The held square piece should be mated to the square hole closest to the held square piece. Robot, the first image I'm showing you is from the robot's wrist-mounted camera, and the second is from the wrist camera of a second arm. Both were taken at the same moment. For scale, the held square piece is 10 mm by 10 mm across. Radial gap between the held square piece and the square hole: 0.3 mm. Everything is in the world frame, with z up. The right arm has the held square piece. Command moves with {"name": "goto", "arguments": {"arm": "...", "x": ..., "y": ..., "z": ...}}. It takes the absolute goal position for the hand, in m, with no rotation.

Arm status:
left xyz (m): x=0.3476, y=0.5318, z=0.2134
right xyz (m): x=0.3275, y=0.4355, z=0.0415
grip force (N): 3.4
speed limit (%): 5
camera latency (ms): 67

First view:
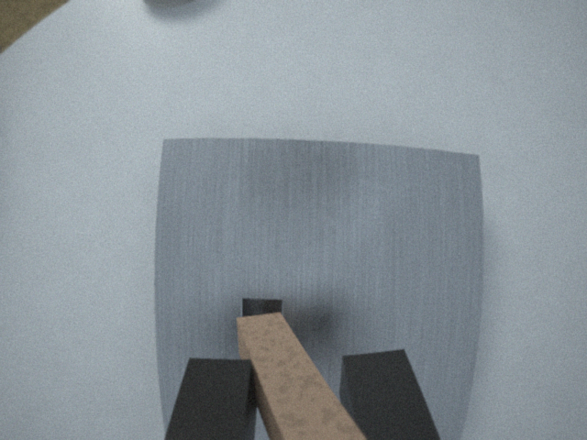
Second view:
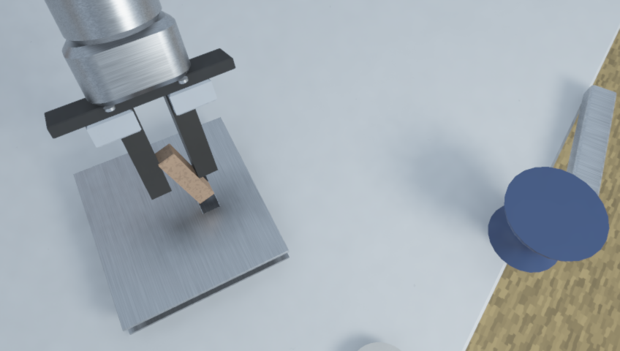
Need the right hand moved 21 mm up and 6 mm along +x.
{"name": "goto", "arguments": {"arm": "right", "x": 0.3335, "y": 0.4355, "z": 0.0625}}
